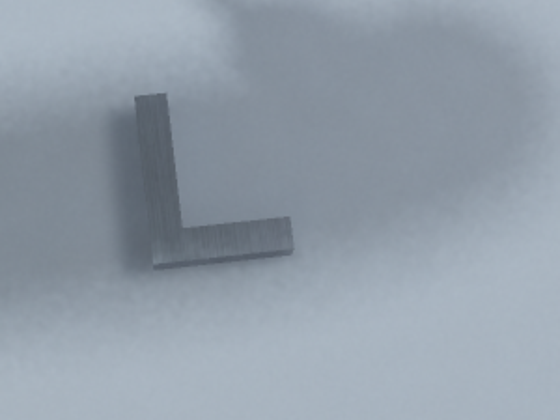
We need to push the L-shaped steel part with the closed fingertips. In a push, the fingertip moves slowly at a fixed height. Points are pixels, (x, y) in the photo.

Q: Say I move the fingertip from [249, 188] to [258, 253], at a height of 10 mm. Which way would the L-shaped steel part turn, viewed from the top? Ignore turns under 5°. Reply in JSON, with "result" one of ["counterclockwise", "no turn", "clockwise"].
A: {"result": "clockwise"}

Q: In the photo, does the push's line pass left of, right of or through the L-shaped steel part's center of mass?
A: Right of it

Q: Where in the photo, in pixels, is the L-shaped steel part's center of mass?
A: [189, 204]

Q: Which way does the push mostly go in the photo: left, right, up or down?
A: down
